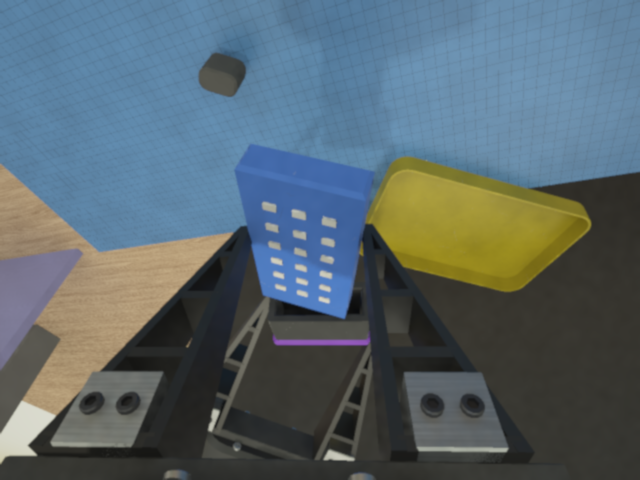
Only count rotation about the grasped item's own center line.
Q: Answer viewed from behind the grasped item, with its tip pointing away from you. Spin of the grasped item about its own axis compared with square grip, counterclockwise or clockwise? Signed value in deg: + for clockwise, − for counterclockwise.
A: 16
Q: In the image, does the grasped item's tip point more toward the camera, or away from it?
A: Away
